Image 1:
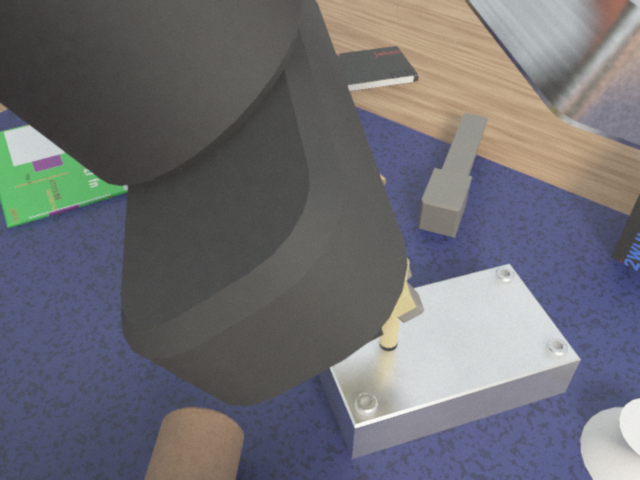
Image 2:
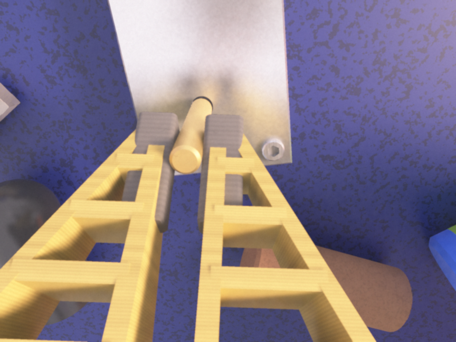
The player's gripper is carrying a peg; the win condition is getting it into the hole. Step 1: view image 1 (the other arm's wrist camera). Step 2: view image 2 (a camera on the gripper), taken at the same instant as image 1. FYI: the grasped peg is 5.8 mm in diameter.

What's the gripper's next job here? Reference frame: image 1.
It's lined up and straight, so slide it straight in.
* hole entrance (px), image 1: (388, 343)
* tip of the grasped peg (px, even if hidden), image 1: (387, 341)
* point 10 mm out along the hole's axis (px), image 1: (390, 323)
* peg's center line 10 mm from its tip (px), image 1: (390, 321)
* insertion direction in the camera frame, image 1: [-0.01, 0.72, 0.70]
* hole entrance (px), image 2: (202, 107)
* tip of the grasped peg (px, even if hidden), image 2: (201, 108)
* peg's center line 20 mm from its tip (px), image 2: (194, 131)
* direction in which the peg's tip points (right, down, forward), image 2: [0.01, -0.42, 0.91]
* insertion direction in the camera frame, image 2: [0.01, -0.43, 0.90]
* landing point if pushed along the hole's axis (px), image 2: (201, 107)
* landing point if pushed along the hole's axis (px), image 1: (387, 343)
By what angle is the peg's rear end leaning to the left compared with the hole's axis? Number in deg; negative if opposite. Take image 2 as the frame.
0.2
